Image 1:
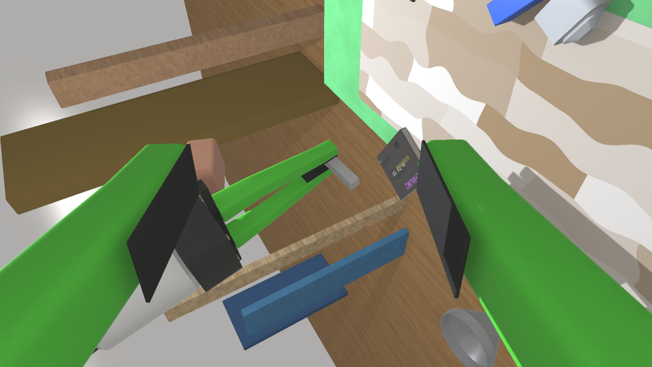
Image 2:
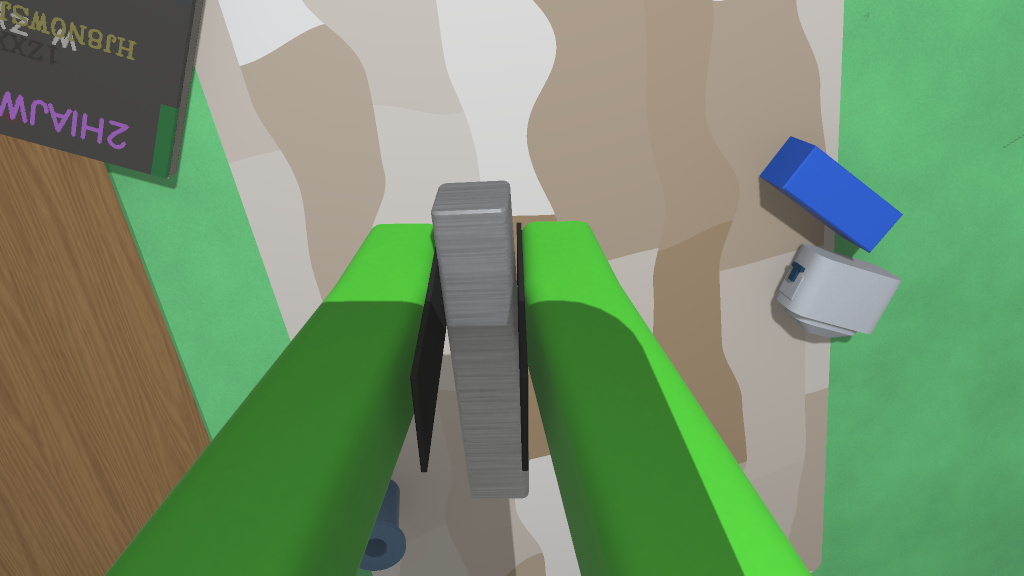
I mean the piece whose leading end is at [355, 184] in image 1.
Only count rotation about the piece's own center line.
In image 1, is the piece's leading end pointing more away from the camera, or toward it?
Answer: Toward
